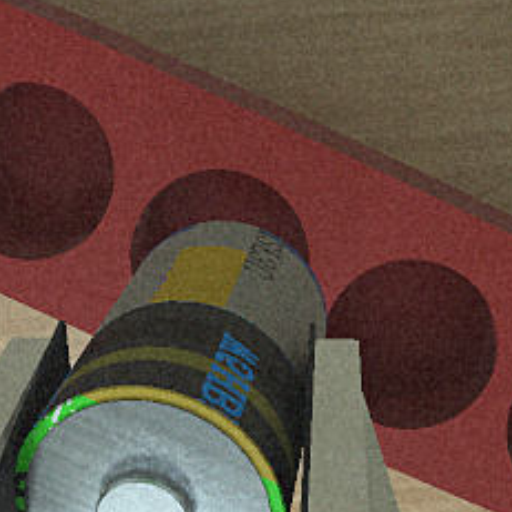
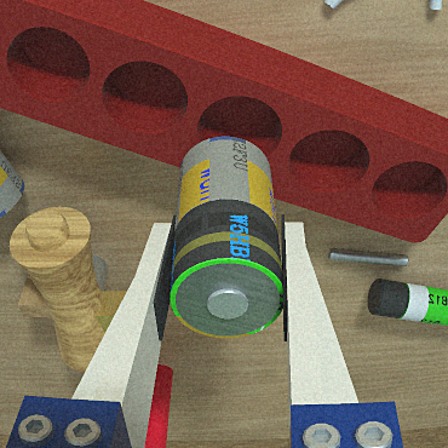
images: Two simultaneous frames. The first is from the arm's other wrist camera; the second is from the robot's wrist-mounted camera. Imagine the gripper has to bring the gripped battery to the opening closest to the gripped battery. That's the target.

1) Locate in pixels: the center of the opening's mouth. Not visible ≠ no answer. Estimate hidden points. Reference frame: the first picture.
[218, 259]
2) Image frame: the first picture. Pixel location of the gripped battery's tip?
[227, 316]
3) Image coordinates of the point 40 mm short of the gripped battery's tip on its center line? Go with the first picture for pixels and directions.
[166, 464]
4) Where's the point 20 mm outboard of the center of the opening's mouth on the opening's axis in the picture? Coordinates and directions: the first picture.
[204, 292]
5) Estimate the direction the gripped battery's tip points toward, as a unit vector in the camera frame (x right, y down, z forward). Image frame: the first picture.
[0.06, -0.38, 0.92]
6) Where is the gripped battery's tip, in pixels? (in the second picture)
[225, 174]
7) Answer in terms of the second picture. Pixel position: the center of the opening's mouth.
[239, 131]
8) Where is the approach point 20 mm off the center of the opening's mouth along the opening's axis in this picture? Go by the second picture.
[237, 172]
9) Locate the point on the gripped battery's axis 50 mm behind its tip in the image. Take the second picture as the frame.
[227, 301]
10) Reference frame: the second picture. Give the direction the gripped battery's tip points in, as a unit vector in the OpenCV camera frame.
[-0.06, -0.57, 0.82]
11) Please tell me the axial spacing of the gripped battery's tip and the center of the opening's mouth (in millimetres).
23.4 mm
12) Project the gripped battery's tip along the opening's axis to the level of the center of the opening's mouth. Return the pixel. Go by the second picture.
[228, 125]
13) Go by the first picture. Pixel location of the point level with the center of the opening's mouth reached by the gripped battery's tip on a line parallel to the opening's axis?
[241, 274]
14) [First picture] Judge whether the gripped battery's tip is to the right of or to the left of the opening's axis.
Right
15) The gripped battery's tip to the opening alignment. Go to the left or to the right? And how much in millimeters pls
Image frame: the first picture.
Left, 3.3 mm
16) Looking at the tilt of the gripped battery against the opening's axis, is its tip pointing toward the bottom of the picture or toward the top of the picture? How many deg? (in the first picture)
Up, 6 degrees
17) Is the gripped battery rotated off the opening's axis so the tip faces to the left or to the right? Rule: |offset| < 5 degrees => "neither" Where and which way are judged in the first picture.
neither
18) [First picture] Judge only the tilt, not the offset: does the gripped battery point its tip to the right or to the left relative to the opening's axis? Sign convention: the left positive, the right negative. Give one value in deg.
-4
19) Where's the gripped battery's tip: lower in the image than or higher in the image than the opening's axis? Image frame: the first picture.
Lower
